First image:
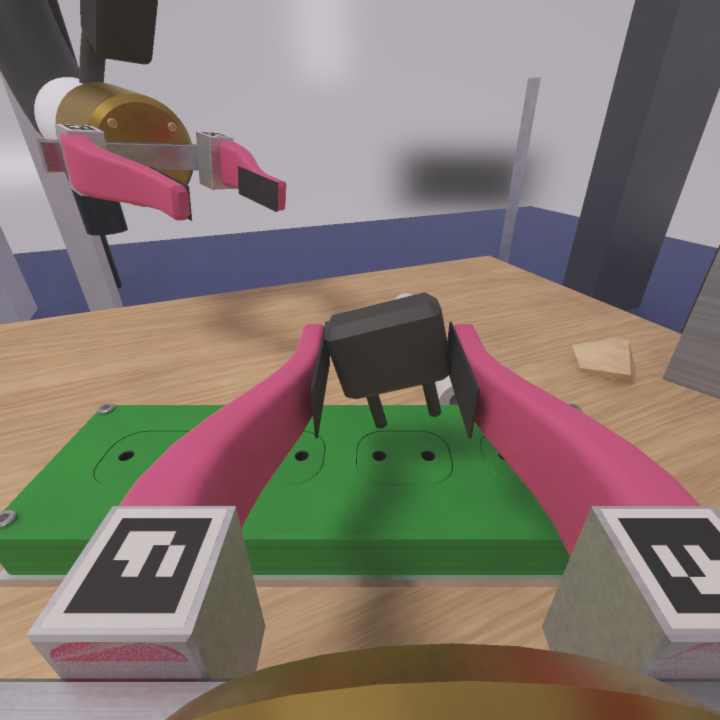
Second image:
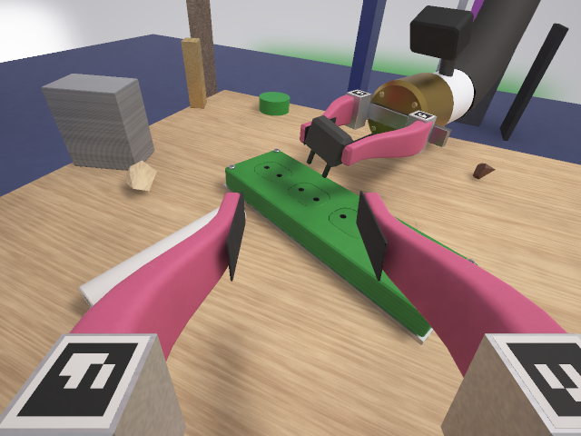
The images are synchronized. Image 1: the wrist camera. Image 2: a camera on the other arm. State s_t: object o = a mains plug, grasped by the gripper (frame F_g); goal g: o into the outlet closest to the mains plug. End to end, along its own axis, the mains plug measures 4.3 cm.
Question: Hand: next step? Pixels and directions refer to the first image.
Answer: Tilt the mains plug's back end 14° to the right and 3° further from the camera, pivoting on its tip. Shift the mains plug 0.9 mm to the left and 6.1 mm further from the camera. Then guide it straight in.
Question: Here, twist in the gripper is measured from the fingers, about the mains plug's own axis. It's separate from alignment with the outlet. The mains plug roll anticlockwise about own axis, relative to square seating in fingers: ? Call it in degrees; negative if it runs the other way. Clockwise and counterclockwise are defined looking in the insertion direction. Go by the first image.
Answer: 2
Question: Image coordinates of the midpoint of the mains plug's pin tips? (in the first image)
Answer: [408, 419]
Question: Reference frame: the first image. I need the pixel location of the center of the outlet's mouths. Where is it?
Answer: [403, 455]
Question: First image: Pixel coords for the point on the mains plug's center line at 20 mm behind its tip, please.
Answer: [395, 373]
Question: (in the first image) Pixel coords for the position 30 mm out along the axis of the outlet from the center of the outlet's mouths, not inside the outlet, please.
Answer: [407, 392]
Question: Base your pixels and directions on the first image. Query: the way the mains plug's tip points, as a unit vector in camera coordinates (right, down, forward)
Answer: [0.25, 0.83, 0.50]
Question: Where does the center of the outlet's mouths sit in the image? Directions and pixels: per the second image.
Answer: [308, 194]
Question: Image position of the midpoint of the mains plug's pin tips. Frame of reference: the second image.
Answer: [316, 169]
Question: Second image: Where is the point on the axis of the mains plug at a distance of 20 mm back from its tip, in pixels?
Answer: [323, 151]
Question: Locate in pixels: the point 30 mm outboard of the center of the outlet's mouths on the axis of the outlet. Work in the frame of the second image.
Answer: [312, 164]
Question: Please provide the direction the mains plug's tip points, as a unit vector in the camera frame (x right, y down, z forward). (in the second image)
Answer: [-0.24, 0.63, 0.74]
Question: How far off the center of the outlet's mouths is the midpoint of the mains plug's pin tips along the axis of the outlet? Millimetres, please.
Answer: 22.9 mm
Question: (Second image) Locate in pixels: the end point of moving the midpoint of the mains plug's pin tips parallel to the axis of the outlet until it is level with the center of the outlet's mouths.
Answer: [313, 191]
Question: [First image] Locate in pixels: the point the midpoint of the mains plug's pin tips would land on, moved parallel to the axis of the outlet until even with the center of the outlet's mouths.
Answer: [405, 467]
